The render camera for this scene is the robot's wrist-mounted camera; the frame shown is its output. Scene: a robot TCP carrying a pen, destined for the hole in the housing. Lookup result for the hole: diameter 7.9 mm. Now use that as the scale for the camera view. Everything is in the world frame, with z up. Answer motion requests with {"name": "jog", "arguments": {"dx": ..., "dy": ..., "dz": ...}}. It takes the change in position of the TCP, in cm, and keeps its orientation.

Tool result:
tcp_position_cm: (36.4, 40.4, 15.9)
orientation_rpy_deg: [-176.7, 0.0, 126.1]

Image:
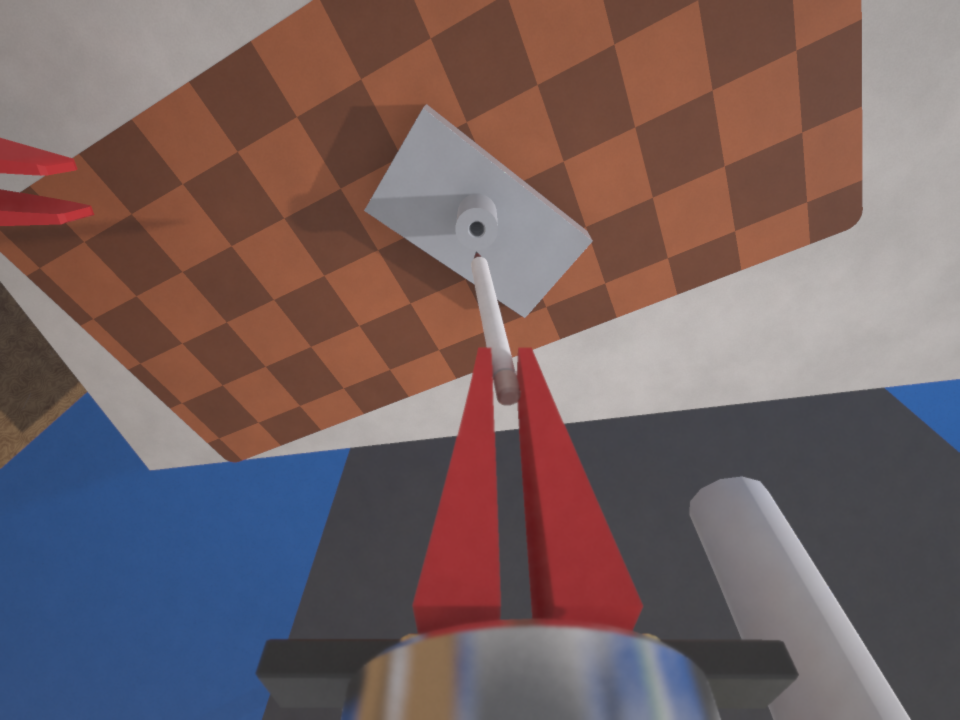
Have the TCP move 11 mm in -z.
{"name": "jog", "arguments": {"dx": 0.0, "dy": 0.0, "dz": -1.1}}
